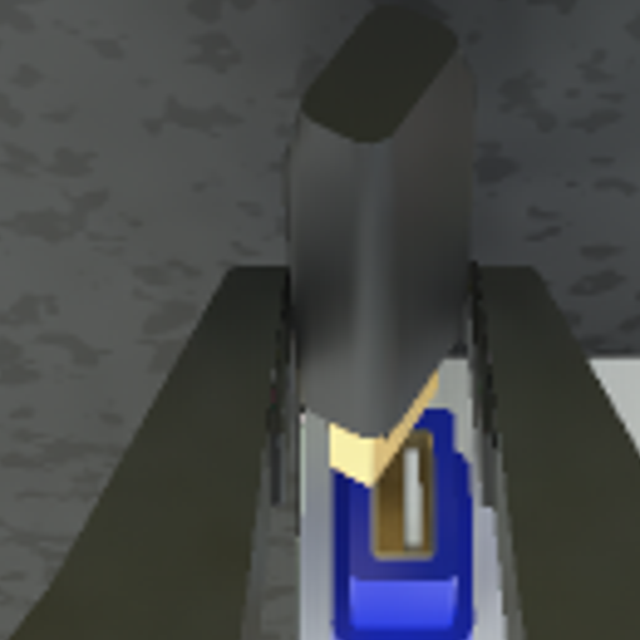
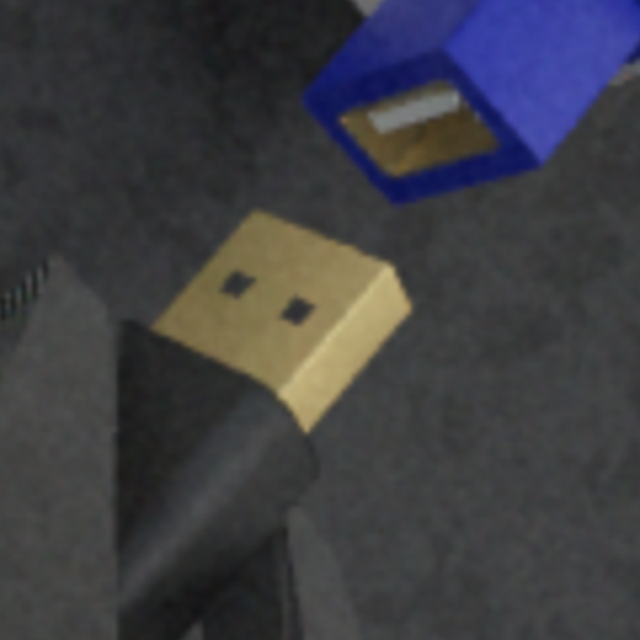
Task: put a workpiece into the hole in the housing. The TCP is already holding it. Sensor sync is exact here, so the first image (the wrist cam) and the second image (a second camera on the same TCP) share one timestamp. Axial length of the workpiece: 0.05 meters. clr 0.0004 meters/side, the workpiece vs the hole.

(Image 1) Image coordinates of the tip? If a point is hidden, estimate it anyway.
(384, 428)
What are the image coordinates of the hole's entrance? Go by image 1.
(403, 492)
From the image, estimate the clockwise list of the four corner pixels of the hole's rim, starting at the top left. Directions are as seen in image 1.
(376, 432), (430, 432), (431, 555), (375, 555)
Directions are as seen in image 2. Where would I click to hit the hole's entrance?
(416, 130)
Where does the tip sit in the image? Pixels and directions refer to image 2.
(333, 256)
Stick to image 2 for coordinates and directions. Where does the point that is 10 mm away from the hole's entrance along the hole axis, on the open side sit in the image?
(328, 238)
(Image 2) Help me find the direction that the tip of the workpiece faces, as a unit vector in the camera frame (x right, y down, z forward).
[0.62, -0.73, 0.28]
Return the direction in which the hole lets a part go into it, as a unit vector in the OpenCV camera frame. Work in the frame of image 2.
[0.59, -0.72, 0.36]
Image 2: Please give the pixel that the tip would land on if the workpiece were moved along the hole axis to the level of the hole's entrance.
(415, 157)
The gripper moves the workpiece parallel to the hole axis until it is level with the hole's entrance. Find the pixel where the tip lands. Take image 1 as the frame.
(384, 470)
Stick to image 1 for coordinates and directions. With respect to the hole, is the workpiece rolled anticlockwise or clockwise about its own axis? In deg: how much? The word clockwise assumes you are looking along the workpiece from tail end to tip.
clockwise, 30.7°
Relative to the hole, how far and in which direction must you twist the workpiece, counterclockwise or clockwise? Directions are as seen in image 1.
Twist it 30.7° counterclockwise.
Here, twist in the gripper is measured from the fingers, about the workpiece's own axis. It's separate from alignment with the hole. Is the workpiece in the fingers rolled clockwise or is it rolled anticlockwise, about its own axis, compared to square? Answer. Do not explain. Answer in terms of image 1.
clockwise
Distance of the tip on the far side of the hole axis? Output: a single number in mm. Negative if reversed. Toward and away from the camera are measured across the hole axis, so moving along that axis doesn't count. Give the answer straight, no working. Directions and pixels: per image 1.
2.3
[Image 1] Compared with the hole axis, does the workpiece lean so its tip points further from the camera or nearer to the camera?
nearer
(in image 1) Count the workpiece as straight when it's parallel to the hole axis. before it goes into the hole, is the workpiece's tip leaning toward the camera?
yes
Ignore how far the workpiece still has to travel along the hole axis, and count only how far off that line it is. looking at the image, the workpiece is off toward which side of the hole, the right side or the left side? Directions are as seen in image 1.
the left side
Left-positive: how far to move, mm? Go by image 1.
-1.8 mm
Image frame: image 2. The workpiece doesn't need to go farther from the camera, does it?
No, it doesn't.
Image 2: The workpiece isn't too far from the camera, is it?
Yes, it is.
